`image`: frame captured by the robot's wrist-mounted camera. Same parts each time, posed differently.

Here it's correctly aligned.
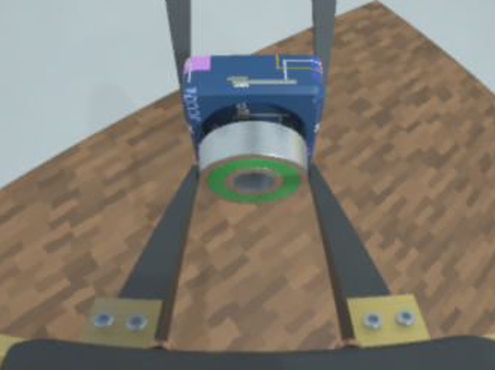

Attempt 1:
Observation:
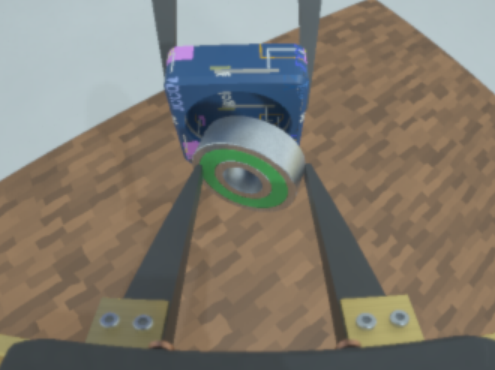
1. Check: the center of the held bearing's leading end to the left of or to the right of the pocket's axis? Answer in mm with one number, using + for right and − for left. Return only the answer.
6.6

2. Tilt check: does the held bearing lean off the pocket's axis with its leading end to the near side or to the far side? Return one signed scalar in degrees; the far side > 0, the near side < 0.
6.6

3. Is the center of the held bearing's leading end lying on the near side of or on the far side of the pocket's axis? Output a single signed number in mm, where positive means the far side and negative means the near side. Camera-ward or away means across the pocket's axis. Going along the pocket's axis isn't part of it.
4.4

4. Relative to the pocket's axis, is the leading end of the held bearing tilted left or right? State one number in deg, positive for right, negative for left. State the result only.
19.4

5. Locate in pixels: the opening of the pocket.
(237, 126)

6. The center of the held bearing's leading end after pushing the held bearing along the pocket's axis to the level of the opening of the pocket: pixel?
(253, 132)
